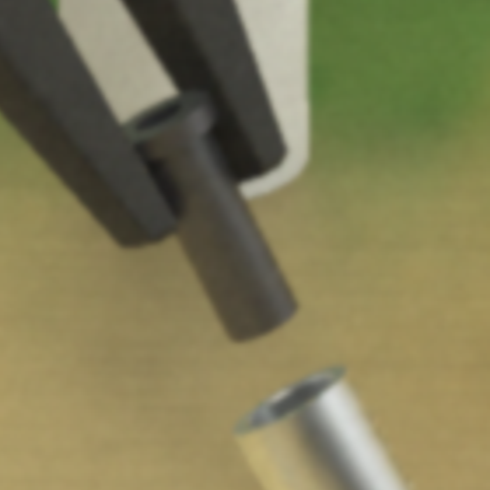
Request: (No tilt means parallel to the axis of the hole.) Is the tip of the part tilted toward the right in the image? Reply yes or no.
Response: no

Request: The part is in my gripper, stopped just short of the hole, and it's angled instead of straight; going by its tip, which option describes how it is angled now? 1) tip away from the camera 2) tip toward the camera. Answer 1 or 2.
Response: 1

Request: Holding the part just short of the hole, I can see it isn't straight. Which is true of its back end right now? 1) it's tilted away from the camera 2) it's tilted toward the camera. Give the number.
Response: 2

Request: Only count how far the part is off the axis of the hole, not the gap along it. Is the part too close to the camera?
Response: Yes.

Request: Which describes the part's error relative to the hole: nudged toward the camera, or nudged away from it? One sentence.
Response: It's nudged toward the camera.

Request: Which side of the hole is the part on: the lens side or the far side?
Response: the lens side

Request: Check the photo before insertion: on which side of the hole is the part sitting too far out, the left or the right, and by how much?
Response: The right, 1.5 mm

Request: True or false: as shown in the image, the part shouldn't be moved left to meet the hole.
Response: False

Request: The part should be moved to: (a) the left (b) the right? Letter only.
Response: a
